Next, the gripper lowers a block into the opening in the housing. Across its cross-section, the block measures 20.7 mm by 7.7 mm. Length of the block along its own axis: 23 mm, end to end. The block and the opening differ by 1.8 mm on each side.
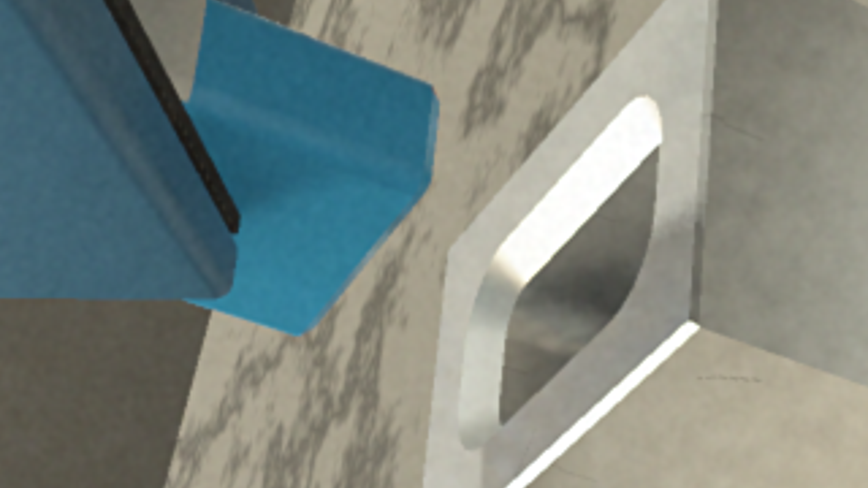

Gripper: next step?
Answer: It's lined up and straight, so push it straight in.
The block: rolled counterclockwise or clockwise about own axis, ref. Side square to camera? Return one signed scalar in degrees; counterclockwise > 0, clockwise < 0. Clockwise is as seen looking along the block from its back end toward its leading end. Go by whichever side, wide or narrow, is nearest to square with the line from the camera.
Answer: 34.6
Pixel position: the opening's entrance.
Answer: (552, 281)
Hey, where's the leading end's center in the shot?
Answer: (373, 219)
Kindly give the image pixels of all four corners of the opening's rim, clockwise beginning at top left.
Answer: (647, 109), (636, 269), (466, 437), (481, 291)
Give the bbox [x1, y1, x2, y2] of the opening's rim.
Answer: [466, 109, 647, 437]
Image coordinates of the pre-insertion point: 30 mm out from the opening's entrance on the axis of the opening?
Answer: (58, 106)
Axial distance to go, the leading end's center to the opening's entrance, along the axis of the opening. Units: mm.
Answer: 12 mm
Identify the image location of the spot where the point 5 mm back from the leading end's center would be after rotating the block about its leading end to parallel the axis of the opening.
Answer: (291, 190)
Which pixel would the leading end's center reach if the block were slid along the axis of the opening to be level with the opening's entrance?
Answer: (551, 282)
